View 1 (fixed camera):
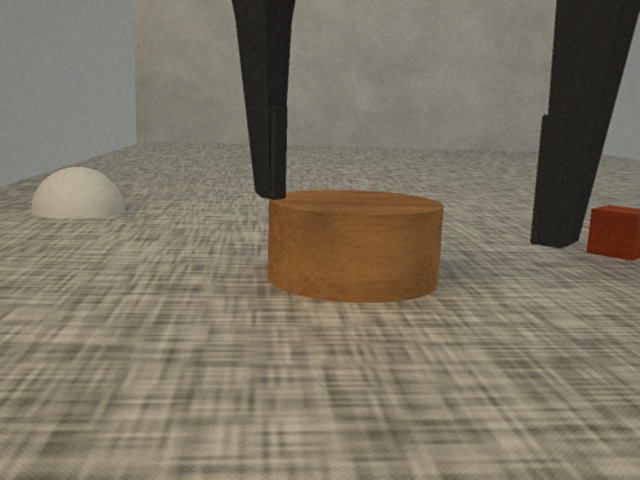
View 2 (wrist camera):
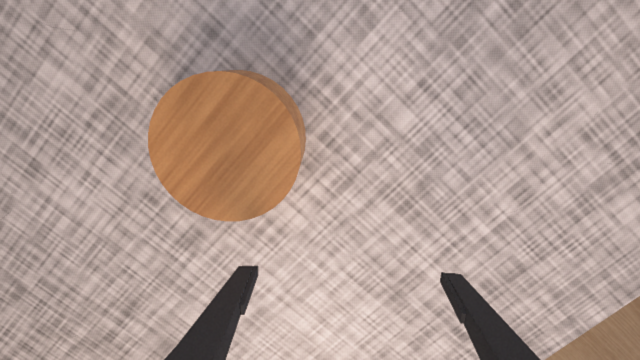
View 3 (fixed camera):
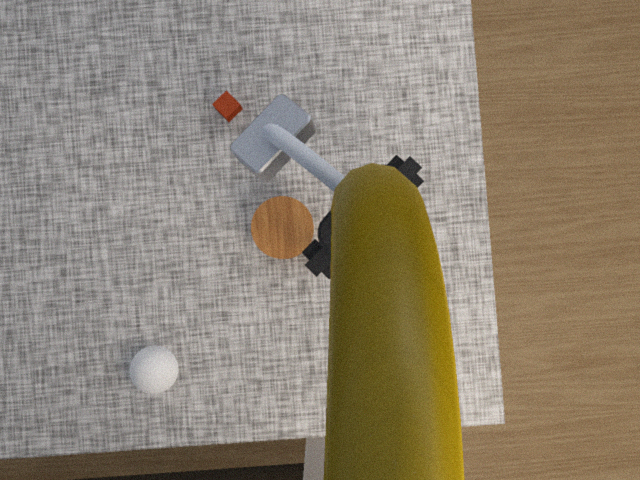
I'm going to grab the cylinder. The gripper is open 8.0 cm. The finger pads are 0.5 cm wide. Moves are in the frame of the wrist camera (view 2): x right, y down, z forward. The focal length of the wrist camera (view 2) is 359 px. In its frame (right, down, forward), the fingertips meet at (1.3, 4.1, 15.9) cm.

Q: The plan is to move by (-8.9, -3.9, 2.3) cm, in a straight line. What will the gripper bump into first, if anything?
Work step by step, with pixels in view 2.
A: Path of the gripper's tip: (348, 273) to (167, 184)
Height above the table: 3.6 cm to 0.5 cm
After 8.4 cm, a finger hits the cylinder at (271, 209).
Answer: The cylinder
